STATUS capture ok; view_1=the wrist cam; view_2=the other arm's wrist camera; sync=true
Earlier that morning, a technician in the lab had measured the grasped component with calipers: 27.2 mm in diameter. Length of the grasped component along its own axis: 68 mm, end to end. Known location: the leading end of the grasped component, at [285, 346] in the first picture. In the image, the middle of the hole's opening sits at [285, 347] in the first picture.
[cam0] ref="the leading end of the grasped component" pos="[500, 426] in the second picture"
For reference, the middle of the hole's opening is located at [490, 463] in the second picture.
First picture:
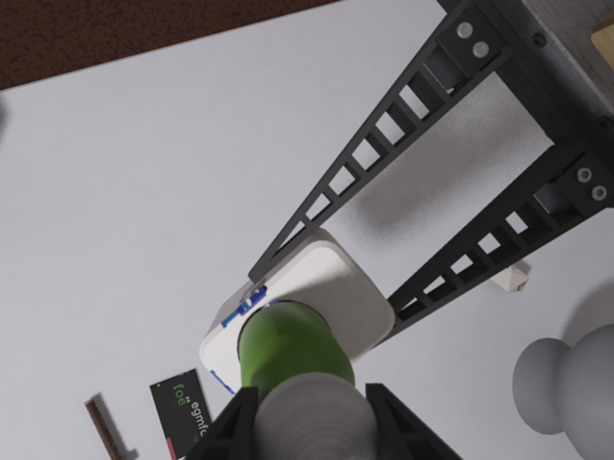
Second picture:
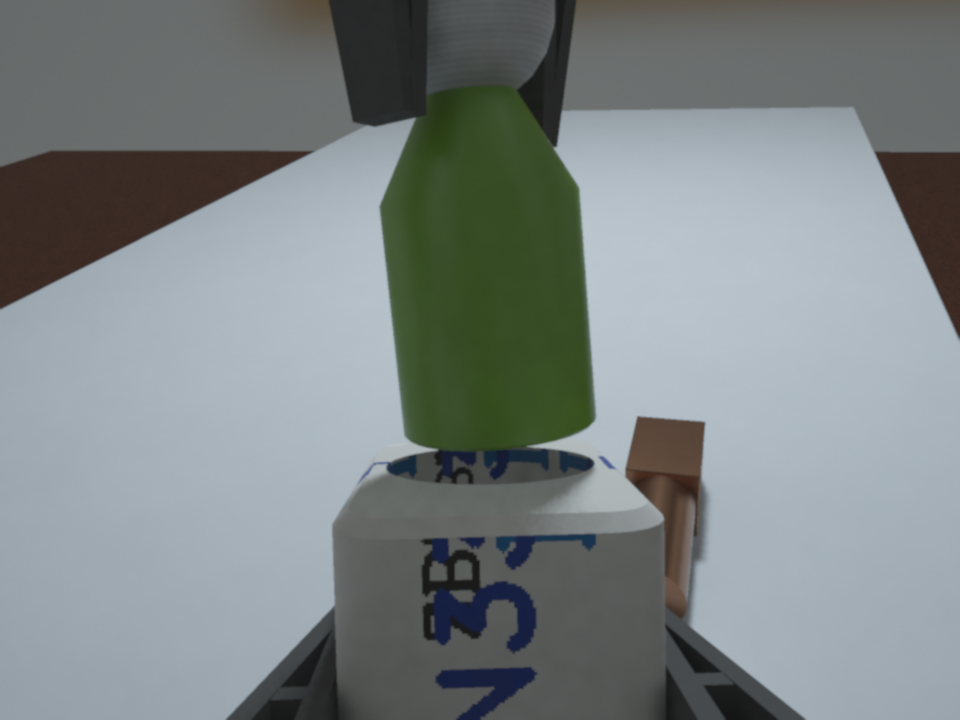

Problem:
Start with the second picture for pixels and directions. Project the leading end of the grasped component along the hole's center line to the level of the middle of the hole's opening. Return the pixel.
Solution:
[500, 464]
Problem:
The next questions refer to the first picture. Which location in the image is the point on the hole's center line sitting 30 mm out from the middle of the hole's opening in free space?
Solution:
[284, 386]
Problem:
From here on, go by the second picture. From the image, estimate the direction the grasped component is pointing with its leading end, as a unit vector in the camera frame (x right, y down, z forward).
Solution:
[0.09, 0.98, 0.15]
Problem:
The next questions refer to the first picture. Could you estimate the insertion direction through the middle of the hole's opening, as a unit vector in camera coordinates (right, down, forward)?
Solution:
[-0.03, -0.11, 0.99]
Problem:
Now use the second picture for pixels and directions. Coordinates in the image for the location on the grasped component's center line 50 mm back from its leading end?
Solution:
[466, 59]
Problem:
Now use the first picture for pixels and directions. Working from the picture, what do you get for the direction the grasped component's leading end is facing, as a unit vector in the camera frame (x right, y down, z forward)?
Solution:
[-0.14, -0.10, 0.98]
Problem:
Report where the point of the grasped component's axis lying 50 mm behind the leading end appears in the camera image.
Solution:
[310, 423]
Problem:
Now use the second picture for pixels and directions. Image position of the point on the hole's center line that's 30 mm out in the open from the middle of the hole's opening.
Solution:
[485, 252]
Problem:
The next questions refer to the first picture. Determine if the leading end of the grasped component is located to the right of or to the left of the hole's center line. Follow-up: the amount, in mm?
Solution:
0 mm
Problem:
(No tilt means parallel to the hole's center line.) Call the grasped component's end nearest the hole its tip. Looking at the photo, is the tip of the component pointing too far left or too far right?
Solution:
It's pointing too far left.
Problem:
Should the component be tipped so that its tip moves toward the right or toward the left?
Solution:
Its tip should move toward the right.
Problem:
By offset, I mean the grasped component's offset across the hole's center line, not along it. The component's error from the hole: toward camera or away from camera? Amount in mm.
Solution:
Toward camera, 2 mm.
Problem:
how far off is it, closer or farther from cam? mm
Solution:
closer, 2 mm
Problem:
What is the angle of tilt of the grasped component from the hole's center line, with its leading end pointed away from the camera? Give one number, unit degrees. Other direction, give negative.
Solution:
1
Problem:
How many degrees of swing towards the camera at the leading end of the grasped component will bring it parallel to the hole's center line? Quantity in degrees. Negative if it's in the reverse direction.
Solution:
1
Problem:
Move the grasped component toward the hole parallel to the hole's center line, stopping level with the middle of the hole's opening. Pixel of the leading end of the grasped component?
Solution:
[285, 341]
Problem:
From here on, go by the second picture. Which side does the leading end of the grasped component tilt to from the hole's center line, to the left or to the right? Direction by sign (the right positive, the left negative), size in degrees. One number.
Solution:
4
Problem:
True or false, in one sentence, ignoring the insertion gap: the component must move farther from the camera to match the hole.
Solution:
True, it must move farther from the camera.
